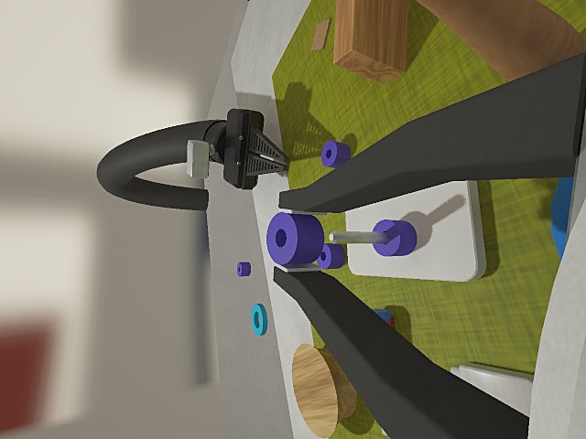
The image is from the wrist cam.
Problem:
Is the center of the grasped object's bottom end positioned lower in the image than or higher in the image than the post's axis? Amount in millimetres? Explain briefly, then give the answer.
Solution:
Leading end at (307, 238), post at (331, 237)
Gap along the axis ≈ 27.3 mm
Pushed straight on, it lands at (345, 239)
Its miss has a component of 1.7 px down in the image
Scale that way ≈ 1.6 px/mm
Offset = 1.7 / 1.6 = 1.1 mm
Final answer: lower, 1.1 mm
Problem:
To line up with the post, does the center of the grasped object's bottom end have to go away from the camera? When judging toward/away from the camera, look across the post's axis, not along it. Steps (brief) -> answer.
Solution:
Leading end at (307, 238), post at (331, 237)
Gap along the axis ≈ 27.3 mm
Pushed straight on, it lands at (345, 239)
Its miss has a component of 14.6 px towards the camera
Scale that way ≈ 1.01 px/mm
Offset = 14.6 / 1.01 = 14.5 mm
Final answer: yes
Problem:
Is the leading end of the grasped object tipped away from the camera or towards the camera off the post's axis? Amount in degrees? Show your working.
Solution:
If it were straight, the grasped object would be seen about 58° from end-on
It's seen about 49° from end-on
Its back end leans 58 - 49 = 9° towards the camera, so its leading end points away from the camera
Final answer: away, 9 deg
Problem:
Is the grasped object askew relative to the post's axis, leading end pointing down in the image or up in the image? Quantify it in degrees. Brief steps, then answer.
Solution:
Leading end at (307, 238)
10 mm back along its center line: (293, 238)
If it were straight, that would be at (291, 238)
The difference has a component of 0.3 px up in the image
At about 1.87 px/mm, that's 0.3 / 1.87 = 0.2 mm
Its back end leans asin(0.2 / 10) = 1° that way, so its leading end points down in the image
Final answer: down, 1 deg
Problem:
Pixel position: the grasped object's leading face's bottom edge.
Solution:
(307, 263)
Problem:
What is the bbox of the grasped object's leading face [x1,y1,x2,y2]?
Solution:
[292, 214, 324, 263]
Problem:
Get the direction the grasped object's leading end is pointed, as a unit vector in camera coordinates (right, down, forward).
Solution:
[0.78, 0.06, 0.62]
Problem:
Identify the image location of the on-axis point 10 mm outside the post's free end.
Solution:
(318, 237)
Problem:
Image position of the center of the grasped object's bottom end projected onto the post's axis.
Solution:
(294, 236)
